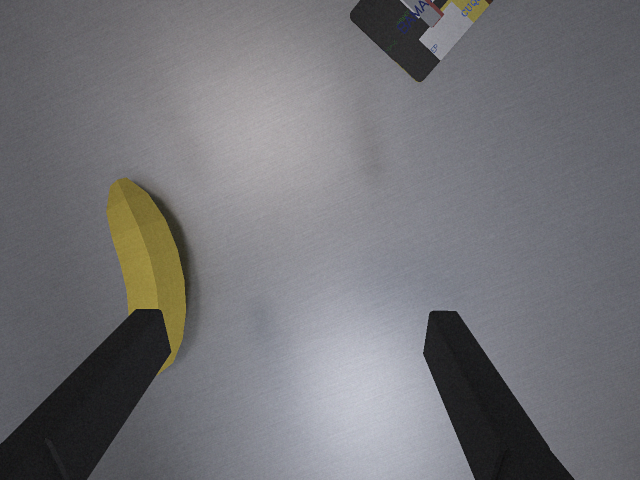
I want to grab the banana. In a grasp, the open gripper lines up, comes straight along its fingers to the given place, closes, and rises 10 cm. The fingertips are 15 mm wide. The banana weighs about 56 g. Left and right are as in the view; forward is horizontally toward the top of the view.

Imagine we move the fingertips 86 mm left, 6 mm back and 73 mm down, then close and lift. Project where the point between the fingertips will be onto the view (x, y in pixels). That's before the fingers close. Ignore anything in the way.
(159, 288)

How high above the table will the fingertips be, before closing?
9 mm

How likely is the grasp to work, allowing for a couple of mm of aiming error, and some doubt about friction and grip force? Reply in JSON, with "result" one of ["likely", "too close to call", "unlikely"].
{"result": "likely"}

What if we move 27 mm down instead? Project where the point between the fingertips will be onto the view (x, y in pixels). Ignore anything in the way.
(301, 305)
